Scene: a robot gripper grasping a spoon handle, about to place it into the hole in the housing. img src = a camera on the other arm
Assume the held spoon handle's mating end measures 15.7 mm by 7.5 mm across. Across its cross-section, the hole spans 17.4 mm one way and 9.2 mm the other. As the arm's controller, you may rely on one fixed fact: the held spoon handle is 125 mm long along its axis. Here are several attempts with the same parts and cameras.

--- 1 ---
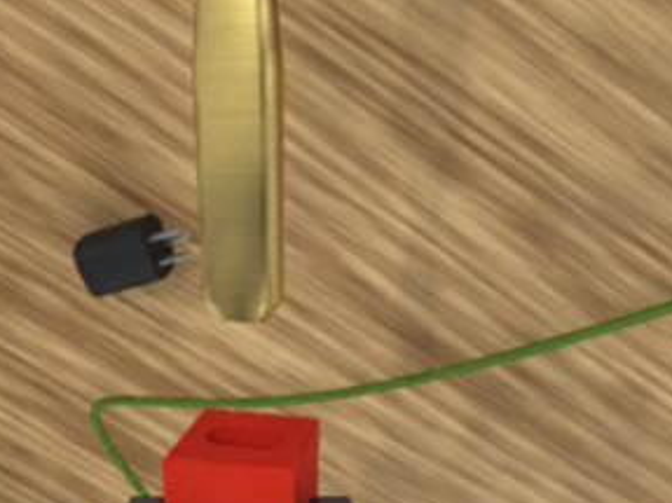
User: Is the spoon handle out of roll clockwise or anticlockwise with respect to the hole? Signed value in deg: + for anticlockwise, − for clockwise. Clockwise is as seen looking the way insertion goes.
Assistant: 0.0
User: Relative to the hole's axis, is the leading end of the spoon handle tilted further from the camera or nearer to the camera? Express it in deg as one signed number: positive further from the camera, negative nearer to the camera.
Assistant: 0.0
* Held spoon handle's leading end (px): (243, 319)

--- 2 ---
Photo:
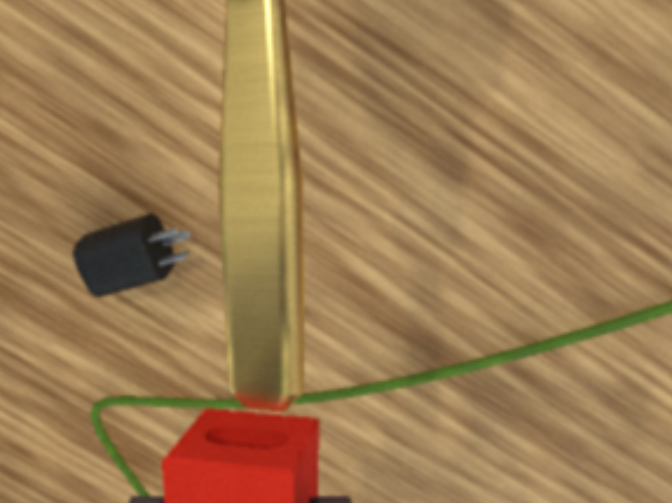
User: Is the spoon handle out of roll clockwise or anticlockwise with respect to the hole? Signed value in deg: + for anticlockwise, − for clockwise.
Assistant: -7.8
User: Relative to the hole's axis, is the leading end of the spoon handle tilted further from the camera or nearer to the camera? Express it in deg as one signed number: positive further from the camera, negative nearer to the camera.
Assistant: -2.8
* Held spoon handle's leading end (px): (266, 406)

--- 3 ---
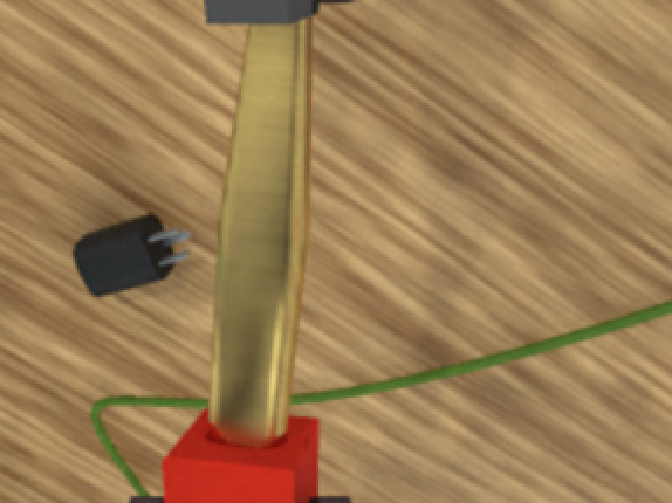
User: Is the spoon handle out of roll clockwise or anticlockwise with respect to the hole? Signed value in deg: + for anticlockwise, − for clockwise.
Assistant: -1.0
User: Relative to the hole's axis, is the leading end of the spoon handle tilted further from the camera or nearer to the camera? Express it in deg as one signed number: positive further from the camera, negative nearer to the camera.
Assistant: 7.3
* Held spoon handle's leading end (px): (245, 439)

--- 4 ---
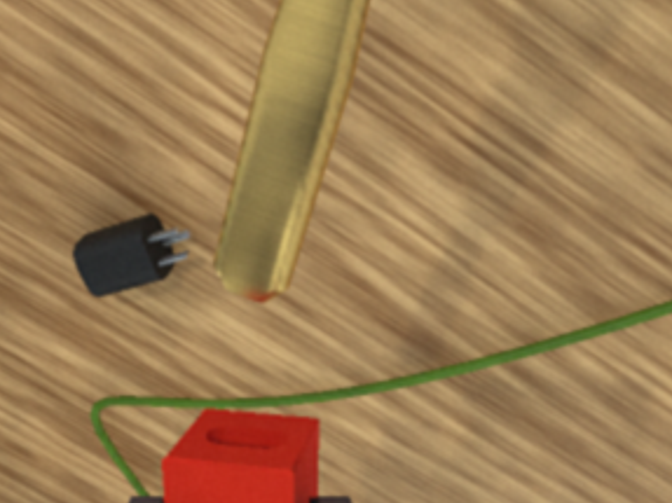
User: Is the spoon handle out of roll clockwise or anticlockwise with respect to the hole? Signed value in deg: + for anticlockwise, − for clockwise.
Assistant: 0.0
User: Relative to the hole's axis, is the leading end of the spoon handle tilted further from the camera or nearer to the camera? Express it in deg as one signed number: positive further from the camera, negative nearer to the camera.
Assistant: 11.9
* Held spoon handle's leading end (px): (246, 292)

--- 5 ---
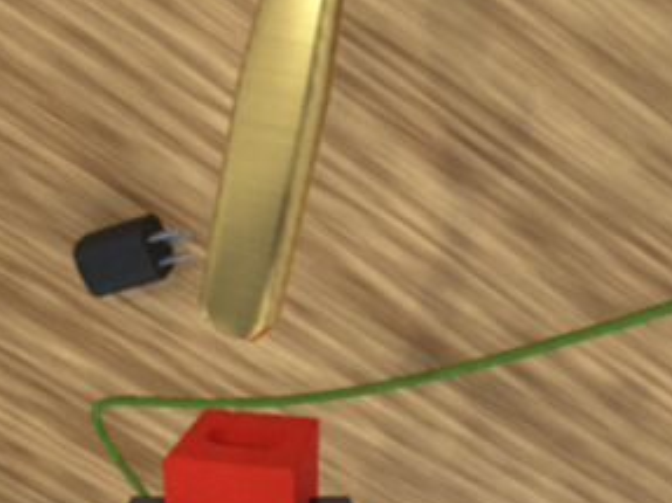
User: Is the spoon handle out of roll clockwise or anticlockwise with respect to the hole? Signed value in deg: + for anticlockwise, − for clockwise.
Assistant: -3.4
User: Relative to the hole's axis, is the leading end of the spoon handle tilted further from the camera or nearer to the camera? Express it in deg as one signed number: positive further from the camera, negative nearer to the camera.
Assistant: 1.8
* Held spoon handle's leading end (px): (233, 332)

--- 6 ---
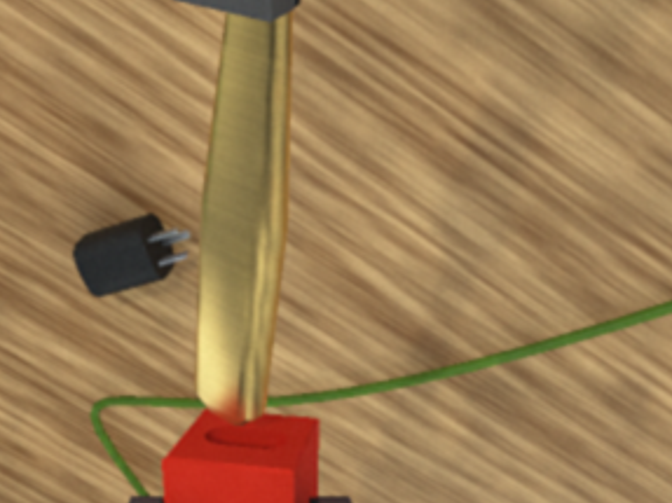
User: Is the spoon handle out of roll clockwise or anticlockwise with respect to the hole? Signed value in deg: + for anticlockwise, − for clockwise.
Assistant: -22.6
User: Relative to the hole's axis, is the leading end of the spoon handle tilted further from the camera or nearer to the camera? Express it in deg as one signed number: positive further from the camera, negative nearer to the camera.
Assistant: 19.2
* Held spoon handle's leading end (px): (228, 412)

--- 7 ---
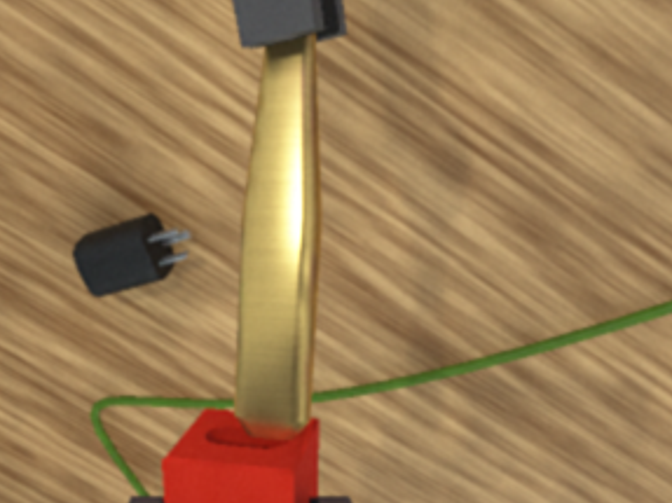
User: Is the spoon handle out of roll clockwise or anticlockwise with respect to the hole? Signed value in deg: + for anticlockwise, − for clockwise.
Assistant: -2.6
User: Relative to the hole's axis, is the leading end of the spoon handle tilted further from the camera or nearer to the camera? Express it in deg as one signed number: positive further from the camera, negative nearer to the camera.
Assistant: -13.2
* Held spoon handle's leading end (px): (270, 436)

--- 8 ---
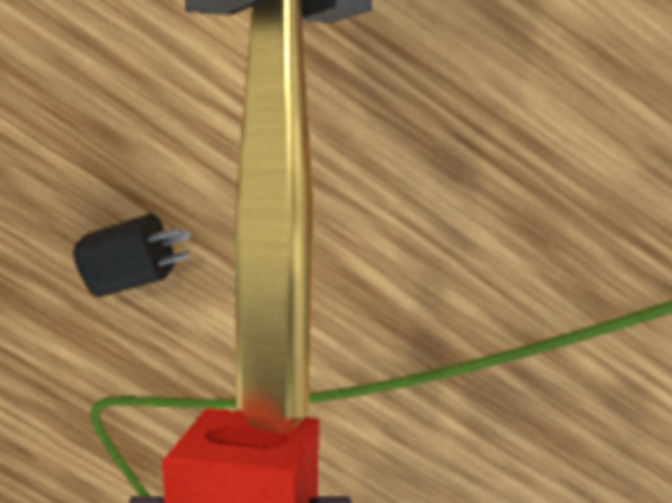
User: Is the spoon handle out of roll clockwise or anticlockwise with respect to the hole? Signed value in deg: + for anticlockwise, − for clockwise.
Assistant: -19.4
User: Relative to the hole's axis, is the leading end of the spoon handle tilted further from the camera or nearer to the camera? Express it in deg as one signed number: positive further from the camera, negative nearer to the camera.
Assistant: -5.0
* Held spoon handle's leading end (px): (271, 427)
